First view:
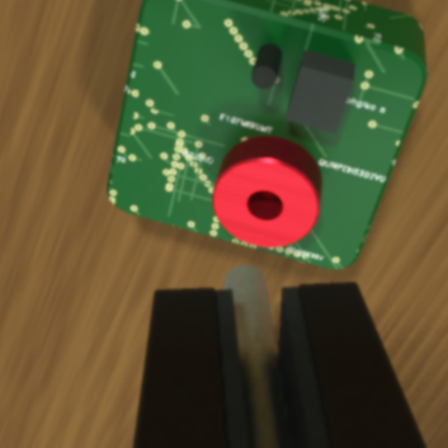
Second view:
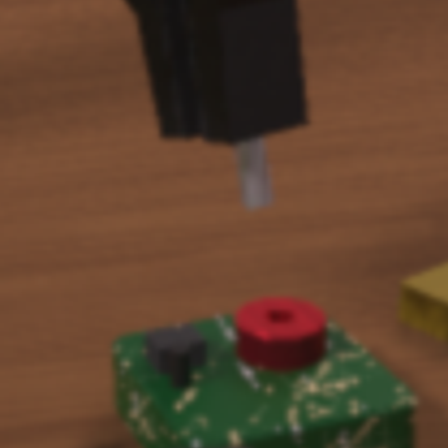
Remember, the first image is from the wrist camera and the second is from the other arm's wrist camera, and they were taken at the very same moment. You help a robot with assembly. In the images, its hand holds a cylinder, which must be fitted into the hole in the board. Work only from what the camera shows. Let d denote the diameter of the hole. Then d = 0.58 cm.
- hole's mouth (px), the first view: x=265, y=205
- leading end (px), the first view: x=244, y=281
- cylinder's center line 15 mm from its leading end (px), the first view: x=255, y=366
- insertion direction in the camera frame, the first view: [0.15, -0.49, 0.86]
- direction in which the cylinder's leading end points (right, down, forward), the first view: [-0.07, -0.49, 0.87]
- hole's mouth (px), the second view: x=279, y=316
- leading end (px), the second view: x=258, y=204
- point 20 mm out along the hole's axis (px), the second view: x=279, y=216
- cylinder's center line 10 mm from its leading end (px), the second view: x=249, y=149
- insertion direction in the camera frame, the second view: [0.08, 0.93, 0.35]
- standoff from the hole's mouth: 23.4 mm
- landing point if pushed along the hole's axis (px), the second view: x=259, y=322
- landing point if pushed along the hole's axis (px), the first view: x=266, y=181

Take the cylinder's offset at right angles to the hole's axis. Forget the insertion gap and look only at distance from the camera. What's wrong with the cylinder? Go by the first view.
Too close to the camera.

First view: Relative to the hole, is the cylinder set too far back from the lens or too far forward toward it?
Too far forward toward the lens, 4.5 mm.

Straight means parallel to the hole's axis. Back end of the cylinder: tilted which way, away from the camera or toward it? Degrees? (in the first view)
Toward the camera, 2.4°

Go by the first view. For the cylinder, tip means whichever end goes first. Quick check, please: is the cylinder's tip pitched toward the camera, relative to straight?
No

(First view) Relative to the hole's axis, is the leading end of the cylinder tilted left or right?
left

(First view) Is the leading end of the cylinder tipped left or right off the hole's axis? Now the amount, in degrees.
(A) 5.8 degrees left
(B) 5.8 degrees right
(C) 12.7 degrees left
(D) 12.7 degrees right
C

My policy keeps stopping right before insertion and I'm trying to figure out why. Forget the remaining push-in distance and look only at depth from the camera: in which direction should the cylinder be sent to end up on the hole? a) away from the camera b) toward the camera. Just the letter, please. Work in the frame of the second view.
a

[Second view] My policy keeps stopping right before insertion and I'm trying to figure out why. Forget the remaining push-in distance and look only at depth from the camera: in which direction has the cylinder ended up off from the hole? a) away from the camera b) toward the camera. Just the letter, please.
b

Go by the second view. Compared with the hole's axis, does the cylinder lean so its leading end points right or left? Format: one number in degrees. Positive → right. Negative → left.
+8.1

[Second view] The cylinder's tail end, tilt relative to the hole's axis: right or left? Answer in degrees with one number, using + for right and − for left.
-8.1
